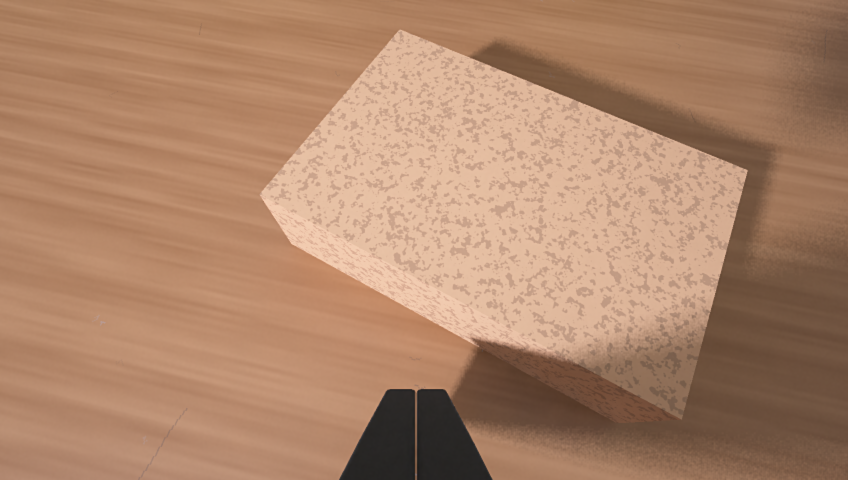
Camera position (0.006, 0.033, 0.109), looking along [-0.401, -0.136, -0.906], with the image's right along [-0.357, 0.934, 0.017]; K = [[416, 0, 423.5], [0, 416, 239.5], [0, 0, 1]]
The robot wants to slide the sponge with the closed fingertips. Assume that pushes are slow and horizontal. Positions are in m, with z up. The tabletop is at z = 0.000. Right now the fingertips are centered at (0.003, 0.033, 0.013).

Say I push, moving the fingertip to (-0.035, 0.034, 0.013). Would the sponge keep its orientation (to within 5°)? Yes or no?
Yes

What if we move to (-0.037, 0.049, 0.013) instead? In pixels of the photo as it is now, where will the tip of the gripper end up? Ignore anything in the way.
(538, 277)
